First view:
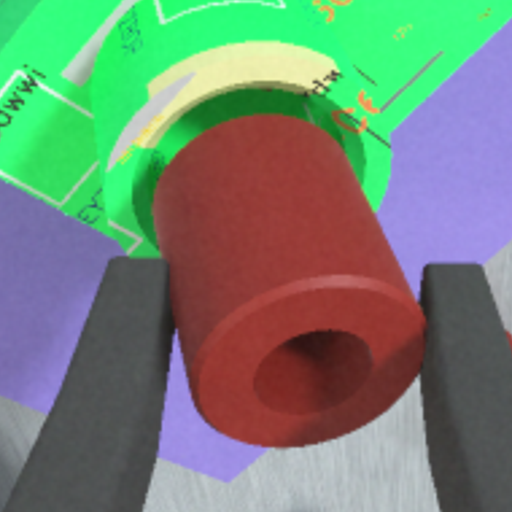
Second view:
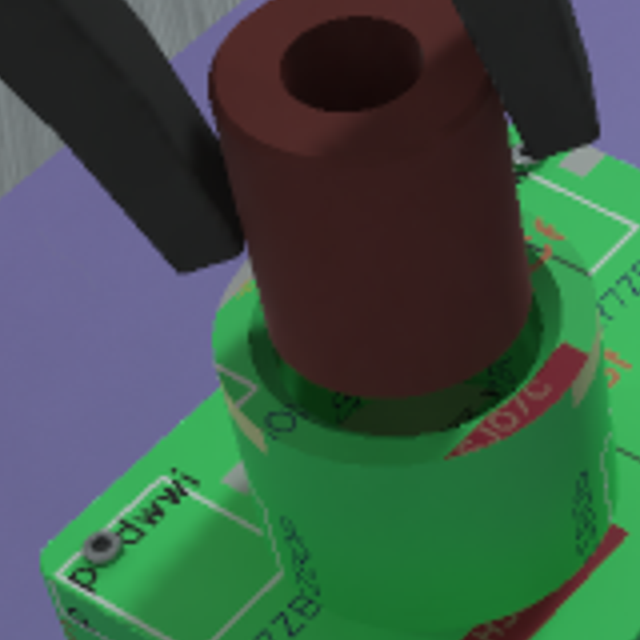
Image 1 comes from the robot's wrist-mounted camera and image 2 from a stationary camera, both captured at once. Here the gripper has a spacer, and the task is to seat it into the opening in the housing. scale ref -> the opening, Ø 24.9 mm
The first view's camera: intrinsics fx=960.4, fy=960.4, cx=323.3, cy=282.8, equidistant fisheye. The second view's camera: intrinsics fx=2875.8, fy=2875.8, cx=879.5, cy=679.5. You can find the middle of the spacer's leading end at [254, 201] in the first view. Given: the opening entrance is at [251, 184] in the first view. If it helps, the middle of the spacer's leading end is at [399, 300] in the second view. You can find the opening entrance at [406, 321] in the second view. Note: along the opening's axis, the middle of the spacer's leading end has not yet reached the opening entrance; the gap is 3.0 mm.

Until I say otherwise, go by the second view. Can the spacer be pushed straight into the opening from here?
Yes. It's lined up and straight, so slide it straight in.
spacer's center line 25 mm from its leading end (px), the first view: [306, 352]
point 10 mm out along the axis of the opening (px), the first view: [269, 236]
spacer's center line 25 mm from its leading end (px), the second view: [357, 91]
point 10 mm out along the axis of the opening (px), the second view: [390, 243]
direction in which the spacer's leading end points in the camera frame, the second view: [0.01, 0.60, 0.80]
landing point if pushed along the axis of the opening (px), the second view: [403, 323]
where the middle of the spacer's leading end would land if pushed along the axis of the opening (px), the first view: [249, 186]
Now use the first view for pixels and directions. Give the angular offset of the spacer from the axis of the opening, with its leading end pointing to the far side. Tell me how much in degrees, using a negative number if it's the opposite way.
0
